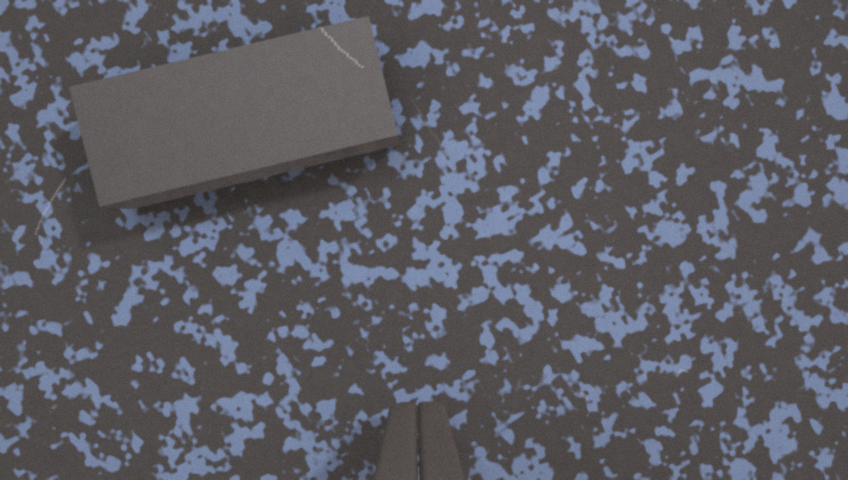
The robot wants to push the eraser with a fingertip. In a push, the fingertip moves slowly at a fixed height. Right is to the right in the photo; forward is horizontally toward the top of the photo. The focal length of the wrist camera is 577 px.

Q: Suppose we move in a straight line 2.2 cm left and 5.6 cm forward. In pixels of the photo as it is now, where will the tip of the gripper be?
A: (291, 95)

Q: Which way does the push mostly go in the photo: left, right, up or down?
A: up

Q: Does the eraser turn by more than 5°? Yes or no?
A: Yes

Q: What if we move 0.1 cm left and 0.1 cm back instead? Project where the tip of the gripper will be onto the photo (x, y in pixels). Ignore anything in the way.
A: (413, 417)
